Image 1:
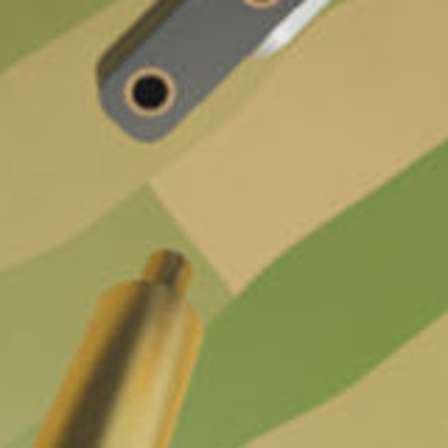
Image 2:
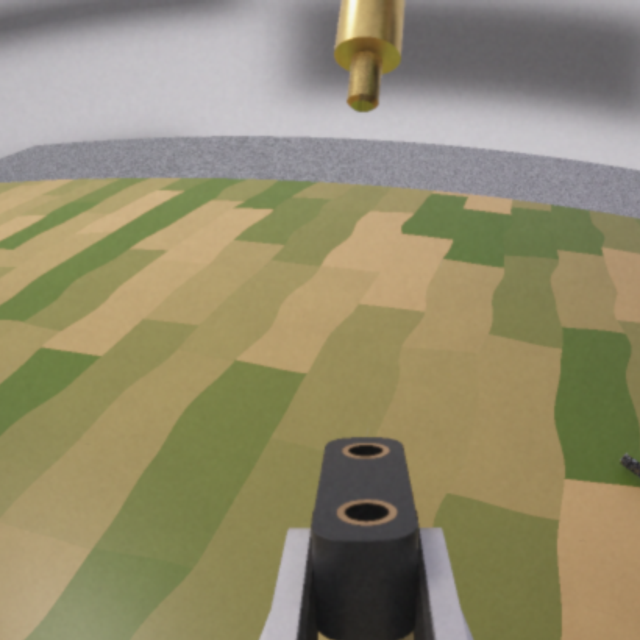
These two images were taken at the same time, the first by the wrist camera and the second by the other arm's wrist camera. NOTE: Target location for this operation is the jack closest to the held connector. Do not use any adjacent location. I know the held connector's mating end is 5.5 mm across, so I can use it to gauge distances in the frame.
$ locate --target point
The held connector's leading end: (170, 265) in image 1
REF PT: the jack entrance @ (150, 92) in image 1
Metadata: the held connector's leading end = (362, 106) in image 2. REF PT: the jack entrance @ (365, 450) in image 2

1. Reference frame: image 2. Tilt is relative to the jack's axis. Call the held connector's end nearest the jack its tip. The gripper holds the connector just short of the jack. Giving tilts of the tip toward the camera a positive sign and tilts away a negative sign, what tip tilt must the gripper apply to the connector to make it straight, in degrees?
-21°
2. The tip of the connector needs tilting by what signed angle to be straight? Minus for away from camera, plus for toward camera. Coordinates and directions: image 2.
-21°
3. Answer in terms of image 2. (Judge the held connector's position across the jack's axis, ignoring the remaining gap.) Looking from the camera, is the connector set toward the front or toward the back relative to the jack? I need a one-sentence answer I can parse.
It is set toward the back.
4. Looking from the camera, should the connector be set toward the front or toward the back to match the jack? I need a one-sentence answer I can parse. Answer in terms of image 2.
It should be set toward the front.
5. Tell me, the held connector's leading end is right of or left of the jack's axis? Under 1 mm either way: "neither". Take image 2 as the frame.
neither
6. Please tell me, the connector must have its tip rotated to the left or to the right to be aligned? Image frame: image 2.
To the right.
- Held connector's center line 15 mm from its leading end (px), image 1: (138, 349)
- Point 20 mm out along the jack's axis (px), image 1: (161, 131)
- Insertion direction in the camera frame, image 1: [-0.04, -0.40, 0.91]
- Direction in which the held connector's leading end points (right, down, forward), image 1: [0.27, -0.55, 0.79]
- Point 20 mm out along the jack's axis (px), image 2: (364, 336)
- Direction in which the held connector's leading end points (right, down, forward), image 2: [-0.08, 0.99, -0.11]
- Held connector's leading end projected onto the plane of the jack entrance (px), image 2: (365, 443)
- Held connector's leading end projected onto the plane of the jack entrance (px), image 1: (133, 109)
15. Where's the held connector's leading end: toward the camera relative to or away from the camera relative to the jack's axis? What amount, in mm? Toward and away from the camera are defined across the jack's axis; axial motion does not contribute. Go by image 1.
2.0 mm away
